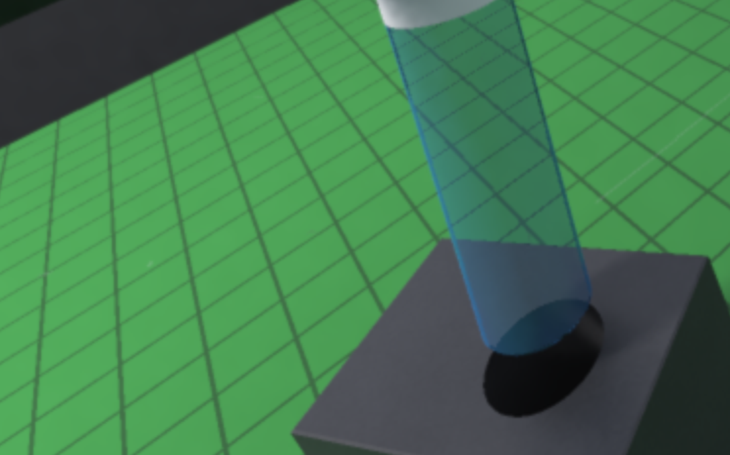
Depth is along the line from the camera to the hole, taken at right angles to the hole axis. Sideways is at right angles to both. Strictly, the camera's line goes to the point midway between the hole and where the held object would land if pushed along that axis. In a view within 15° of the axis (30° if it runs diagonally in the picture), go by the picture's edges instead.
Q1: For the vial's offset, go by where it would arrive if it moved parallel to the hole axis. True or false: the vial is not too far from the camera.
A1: False

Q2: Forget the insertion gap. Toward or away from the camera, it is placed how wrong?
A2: Too far away from the camera

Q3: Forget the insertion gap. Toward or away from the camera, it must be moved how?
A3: Toward the camera

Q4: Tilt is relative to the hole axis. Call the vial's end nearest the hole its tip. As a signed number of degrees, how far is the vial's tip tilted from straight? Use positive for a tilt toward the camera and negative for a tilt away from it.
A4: +3°

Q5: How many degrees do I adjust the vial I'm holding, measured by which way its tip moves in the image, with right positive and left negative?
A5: 8°

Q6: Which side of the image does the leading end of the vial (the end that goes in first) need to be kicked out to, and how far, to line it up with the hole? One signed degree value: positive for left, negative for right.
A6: -8°

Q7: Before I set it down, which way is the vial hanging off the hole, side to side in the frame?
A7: Right

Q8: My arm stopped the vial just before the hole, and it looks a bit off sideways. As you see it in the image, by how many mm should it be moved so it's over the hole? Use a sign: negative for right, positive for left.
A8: +1.7 mm
